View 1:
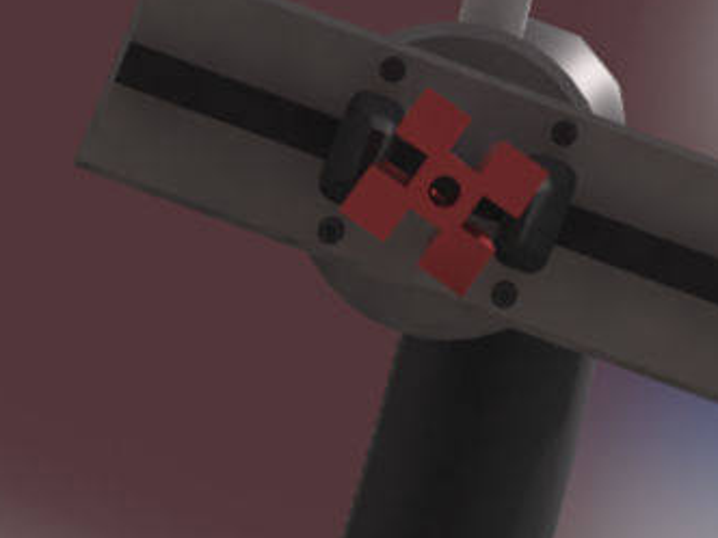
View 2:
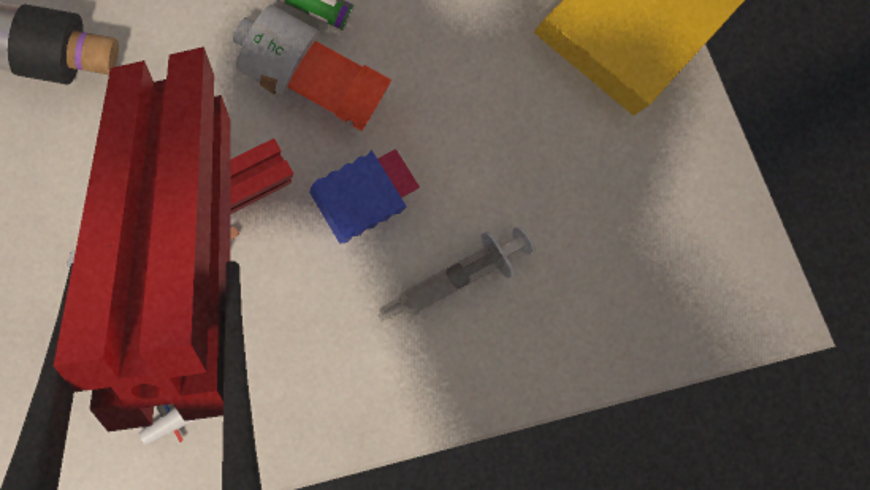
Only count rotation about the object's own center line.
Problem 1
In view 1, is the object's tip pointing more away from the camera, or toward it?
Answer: Toward
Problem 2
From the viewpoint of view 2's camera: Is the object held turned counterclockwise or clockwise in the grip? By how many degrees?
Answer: Counterclockwise, 15 degrees
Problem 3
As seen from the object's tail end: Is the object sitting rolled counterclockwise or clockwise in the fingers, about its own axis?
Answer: Counterclockwise
